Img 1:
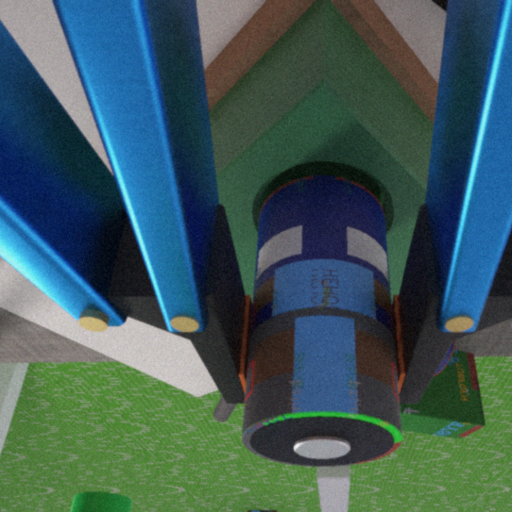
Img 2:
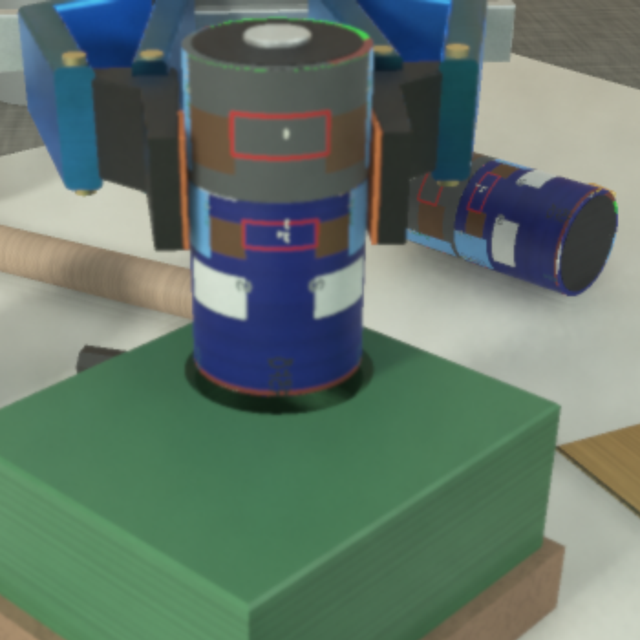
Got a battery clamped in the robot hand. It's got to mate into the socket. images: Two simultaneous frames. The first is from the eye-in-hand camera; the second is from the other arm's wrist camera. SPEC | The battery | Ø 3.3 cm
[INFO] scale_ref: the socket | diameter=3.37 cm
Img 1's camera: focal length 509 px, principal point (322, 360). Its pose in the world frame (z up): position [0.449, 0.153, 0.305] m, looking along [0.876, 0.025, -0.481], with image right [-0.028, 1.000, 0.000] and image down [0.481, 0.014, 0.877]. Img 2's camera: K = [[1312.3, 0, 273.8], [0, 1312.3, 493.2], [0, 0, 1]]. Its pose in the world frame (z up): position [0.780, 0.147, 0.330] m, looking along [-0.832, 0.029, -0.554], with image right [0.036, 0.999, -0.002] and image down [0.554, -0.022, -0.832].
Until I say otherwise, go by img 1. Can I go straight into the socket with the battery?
Yes. It's lined up and straight, so push it straight in.
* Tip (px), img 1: (322, 223)
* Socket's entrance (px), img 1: (323, 218)
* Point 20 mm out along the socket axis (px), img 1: (323, 278)
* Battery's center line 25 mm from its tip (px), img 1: (322, 301)
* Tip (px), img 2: (277, 356)
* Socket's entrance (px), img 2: (279, 366)
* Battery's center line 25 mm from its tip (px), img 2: (277, 237)
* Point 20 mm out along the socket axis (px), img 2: (279, 273)
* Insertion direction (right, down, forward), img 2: [0.00, 0.83, 0.55]
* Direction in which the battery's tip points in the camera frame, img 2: [0.00, 0.83, 0.55]
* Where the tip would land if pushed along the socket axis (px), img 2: (277, 366)
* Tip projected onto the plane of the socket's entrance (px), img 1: (322, 217)
